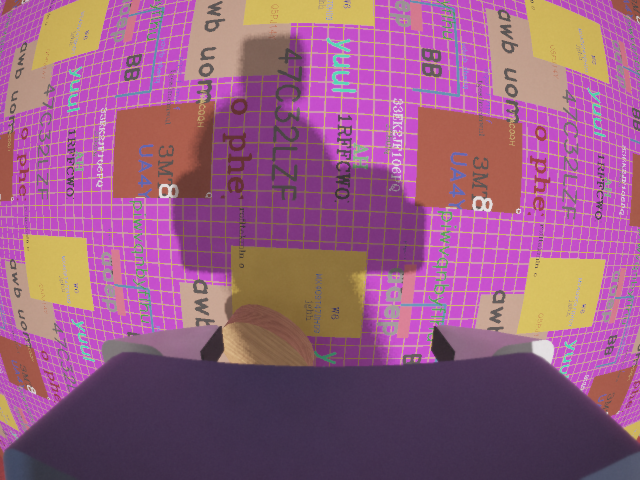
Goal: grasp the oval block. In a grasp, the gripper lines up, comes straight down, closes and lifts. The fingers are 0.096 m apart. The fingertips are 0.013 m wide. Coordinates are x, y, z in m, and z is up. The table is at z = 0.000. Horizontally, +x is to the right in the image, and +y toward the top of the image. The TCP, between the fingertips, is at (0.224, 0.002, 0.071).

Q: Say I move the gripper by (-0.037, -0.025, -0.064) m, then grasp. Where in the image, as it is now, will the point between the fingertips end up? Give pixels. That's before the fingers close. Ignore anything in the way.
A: (271, 330)

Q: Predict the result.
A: It's held firmly, and lifts cleanly.
